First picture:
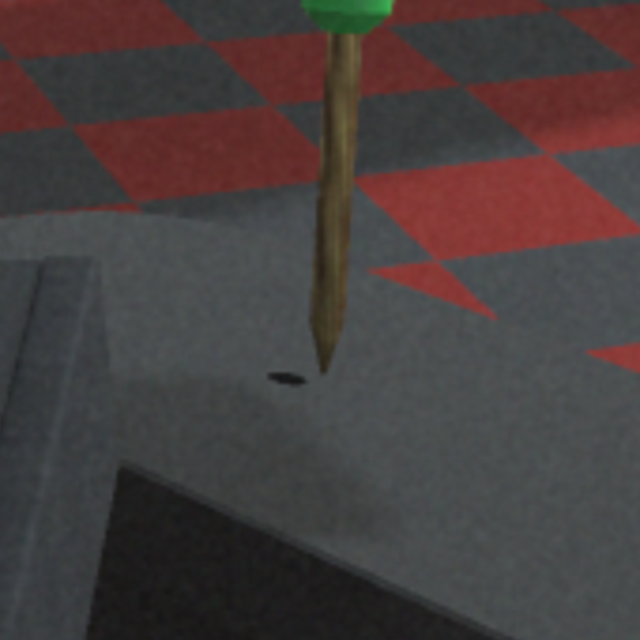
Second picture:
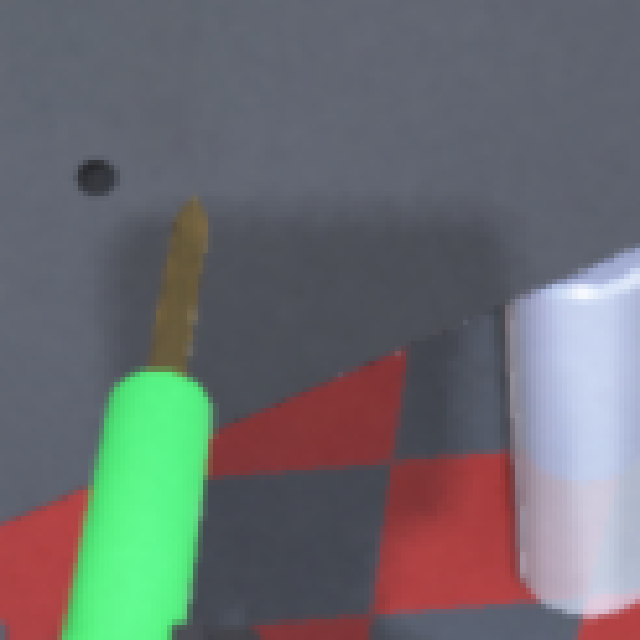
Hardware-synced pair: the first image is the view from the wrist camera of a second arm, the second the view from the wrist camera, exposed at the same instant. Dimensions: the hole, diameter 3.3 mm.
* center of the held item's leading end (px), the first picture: (323, 374)
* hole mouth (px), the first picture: (286, 378)
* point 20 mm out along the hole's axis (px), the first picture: (329, 136)
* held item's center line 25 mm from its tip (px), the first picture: (343, 52)
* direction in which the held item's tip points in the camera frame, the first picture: [-0.06, 1.00, 0.03]
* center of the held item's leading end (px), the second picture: (195, 197)
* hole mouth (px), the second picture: (96, 178)
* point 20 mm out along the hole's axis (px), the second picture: (98, 304)
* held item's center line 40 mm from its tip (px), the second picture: (141, 527)
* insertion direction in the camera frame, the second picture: [0.00, -0.55, 0.83]
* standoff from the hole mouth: 2.9 mm
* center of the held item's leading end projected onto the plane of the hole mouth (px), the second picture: (193, 180)
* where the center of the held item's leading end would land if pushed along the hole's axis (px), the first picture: (317, 410)

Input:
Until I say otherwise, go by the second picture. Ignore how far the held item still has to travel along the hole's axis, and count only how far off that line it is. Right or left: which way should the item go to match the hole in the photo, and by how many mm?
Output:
Left, 7.6 mm

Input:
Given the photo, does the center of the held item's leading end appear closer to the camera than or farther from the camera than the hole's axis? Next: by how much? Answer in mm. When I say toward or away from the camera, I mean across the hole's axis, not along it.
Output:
farther, 0.7 mm

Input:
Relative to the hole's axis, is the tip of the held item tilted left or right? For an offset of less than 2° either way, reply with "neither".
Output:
right

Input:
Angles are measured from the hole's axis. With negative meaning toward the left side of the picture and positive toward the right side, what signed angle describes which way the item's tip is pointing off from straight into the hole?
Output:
+8°

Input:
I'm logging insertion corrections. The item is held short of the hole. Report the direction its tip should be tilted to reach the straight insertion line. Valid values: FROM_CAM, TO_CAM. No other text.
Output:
FROM_CAM

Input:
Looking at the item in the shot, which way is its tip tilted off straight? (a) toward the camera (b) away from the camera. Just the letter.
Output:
a
